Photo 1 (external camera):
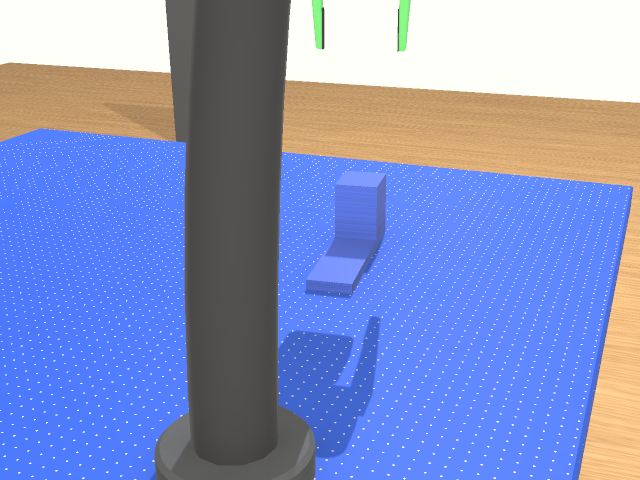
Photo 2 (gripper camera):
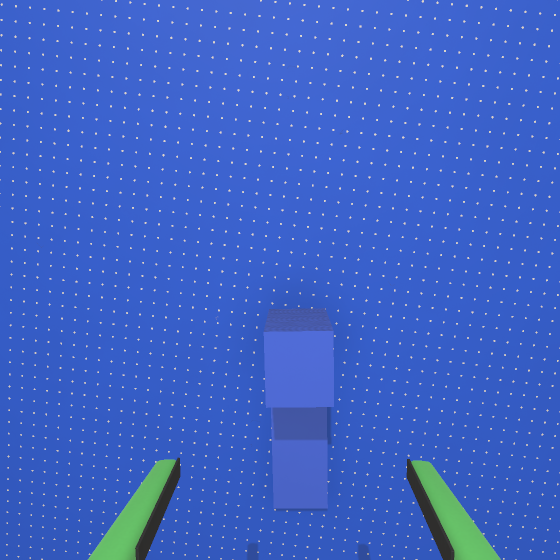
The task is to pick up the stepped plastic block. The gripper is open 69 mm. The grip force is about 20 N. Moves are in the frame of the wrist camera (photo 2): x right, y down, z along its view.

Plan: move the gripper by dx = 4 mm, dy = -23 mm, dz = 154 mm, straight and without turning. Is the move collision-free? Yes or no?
Yes

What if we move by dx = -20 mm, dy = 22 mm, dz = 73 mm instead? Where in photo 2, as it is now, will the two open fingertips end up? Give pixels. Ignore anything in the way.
(174, 448) and (319, 448)

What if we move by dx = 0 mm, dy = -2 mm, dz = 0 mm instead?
(180, 460) and (406, 461)

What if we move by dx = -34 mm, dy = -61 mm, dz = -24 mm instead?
(23, 265) and (295, 263)
